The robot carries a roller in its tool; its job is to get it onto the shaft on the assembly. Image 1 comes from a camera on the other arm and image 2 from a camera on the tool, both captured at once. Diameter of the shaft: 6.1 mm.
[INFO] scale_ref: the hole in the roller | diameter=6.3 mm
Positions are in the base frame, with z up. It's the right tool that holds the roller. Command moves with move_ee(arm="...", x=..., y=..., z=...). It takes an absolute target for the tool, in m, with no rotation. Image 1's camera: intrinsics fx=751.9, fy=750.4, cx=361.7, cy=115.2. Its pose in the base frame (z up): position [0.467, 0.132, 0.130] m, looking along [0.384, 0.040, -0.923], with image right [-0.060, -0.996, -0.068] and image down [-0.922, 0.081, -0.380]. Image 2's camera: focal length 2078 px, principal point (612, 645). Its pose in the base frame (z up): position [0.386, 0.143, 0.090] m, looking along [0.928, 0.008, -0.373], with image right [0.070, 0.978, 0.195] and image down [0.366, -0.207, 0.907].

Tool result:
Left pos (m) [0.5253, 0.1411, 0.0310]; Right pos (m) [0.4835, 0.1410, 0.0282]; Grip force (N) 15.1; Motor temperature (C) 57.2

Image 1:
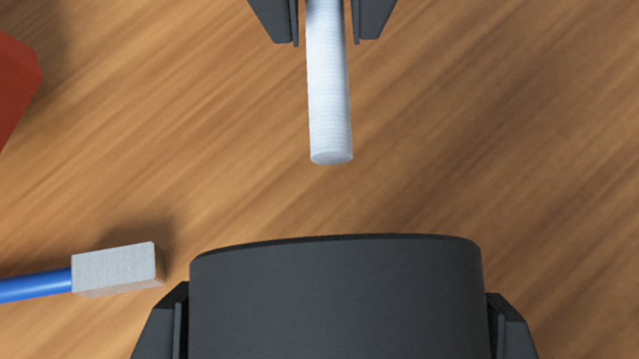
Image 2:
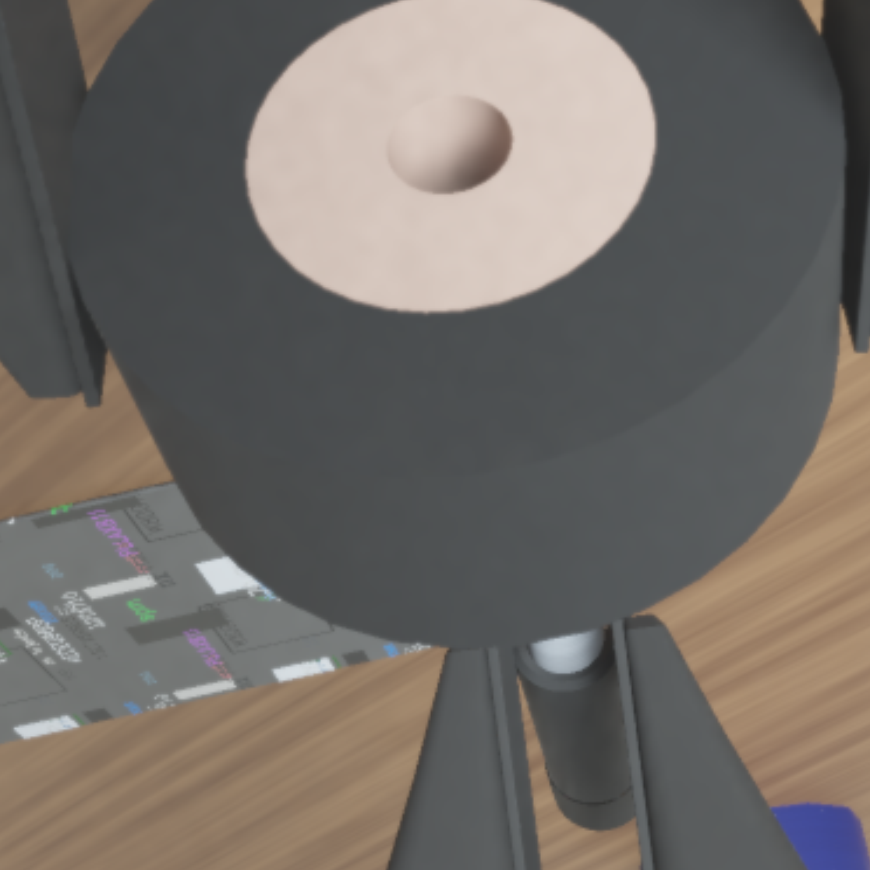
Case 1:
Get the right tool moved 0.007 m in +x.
move_ee(arm="right", x=0.4905, y=0.1410, z=0.0282)
